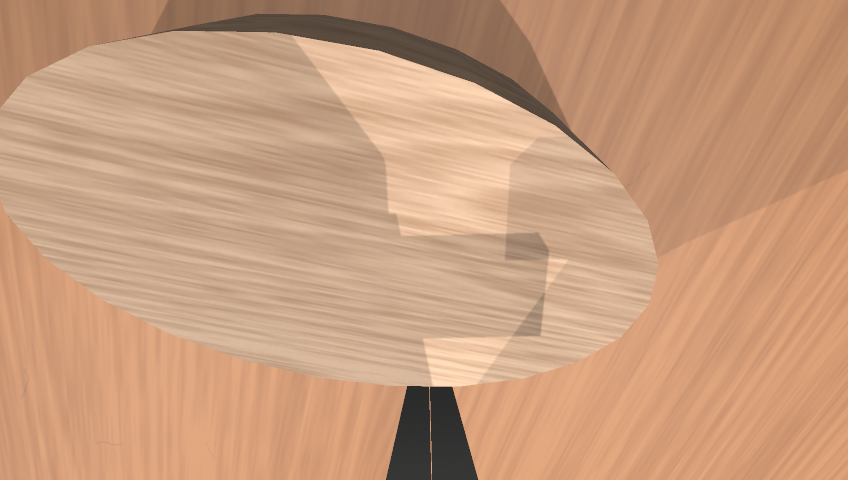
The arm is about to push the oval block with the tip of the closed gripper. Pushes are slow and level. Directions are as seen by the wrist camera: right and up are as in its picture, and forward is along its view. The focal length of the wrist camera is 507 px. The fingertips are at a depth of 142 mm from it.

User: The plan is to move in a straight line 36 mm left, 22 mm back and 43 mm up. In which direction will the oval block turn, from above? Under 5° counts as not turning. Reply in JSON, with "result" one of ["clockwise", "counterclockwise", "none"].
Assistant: {"result": "clockwise"}

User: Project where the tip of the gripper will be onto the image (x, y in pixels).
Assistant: (280, 236)
